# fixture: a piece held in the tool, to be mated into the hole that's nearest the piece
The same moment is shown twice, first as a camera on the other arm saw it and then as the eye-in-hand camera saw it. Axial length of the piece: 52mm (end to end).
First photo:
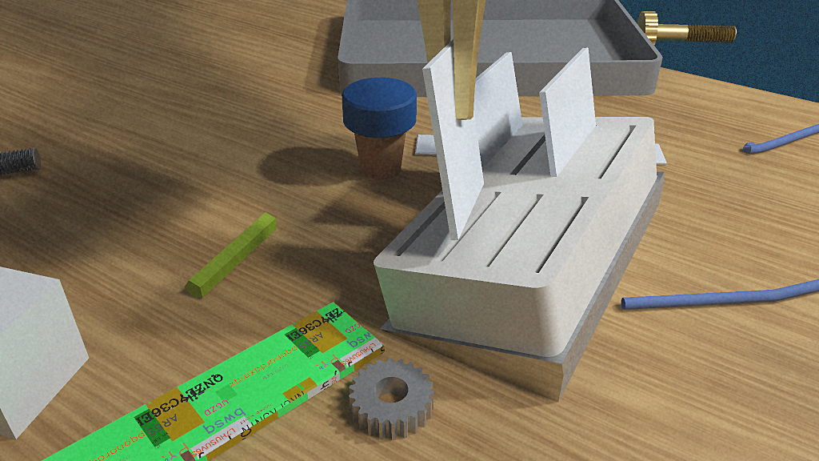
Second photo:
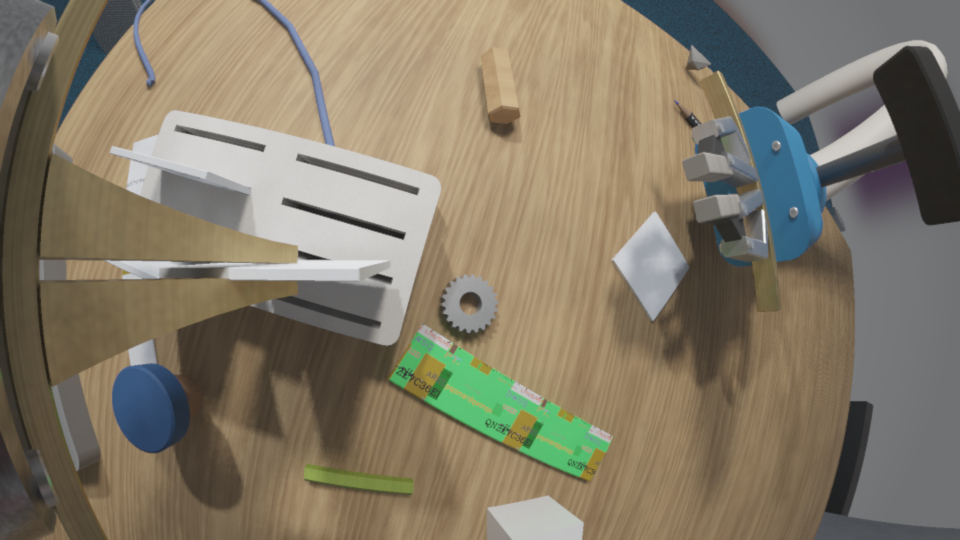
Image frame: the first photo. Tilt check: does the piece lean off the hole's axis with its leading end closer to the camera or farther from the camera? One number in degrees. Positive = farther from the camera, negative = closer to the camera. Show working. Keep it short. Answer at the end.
If it were straight, the piece would be seen about 62° from end-on
It's seen about 67° from end-on
Its rear end leans 67 - 62 = 5° farther from the camera, so its leading end points closer to the camera
Answer: -5

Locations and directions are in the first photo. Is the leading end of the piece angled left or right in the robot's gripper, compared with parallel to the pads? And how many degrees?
Right, 3 degrees

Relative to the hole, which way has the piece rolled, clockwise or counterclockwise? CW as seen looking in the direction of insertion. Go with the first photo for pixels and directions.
Counterclockwise

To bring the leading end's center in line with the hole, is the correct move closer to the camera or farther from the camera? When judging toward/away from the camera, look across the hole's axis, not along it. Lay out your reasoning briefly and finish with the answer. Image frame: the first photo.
Leading end at [468, 210], hole at [470, 224]
Gap along the axis ≈ 4.6 mm
Pushed straight in, it lands at [471, 222]
Its miss has a component of 1.5 px farther from the camera
Scale that way ≈ 1.46 px/mm
Offset = 1.5 / 1.46 = 1.0 mm
Answer: Closer

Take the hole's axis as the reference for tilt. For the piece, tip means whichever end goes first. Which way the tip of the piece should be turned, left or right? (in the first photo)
It should be turned to the right.

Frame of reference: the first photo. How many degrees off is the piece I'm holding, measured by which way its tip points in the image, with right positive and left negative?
-3°
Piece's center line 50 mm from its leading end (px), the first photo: [445, 57]
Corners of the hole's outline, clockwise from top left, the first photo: [494, 191], [501, 191], [442, 261], [434, 260]
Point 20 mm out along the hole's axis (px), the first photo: [459, 169]
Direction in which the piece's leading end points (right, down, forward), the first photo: [0.17, 0.90, 0.41]
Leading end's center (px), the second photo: [323, 263]
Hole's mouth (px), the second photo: [328, 263]
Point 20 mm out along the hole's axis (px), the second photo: [315, 267]
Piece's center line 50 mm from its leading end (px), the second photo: [248, 273]
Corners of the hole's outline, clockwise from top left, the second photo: [270, 241], [393, 277], [391, 285], [268, 249]
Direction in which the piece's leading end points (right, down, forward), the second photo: [-0.16, -0.05, 0.99]
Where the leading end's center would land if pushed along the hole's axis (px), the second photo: [325, 263]

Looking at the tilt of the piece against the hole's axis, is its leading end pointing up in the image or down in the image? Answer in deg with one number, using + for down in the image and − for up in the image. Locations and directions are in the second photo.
1
